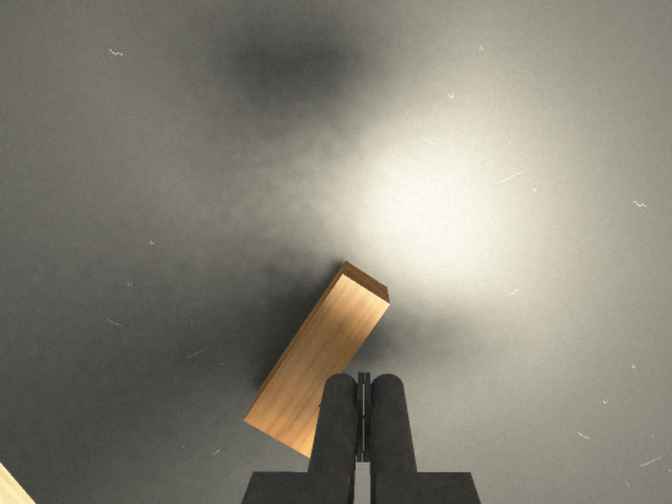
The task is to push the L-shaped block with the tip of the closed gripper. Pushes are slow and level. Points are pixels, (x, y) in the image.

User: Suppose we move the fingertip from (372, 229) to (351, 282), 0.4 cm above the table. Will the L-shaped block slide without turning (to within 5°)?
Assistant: Yes
